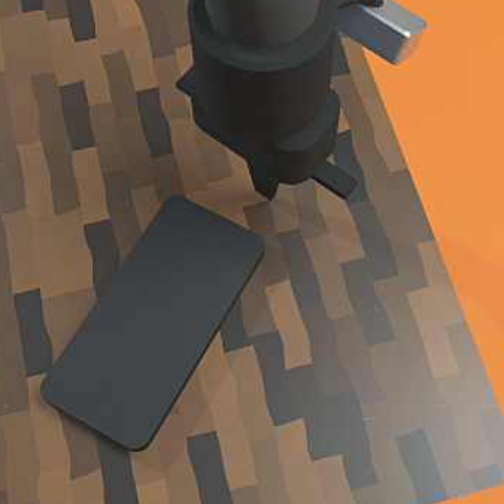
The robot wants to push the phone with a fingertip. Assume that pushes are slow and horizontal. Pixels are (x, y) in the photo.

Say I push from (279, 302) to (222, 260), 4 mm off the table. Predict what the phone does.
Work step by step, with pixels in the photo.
In the photo, it goes mostly left.
The center of mass is at (157, 316).
The push's line passes above the center of mass.
Pushing left, above the center of mass, turns it counterclockwise.
Answer: It slides, and turns counterclockwise by about 15° (seen from above).
